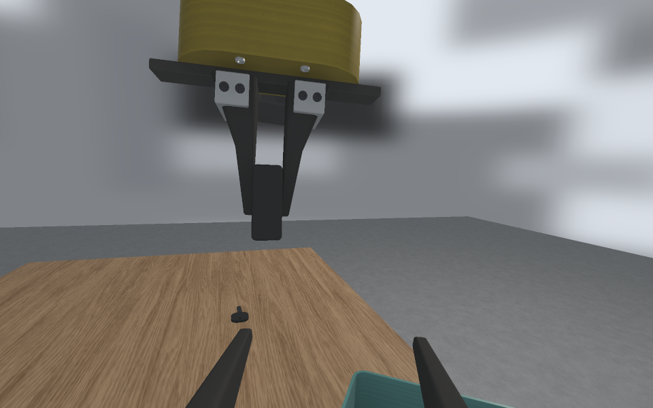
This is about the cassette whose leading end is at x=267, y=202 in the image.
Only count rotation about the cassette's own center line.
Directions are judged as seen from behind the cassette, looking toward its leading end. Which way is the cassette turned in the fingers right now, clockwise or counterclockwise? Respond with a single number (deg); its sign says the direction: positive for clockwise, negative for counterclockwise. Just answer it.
+2

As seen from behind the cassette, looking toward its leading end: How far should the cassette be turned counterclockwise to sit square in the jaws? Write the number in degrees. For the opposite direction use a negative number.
+2
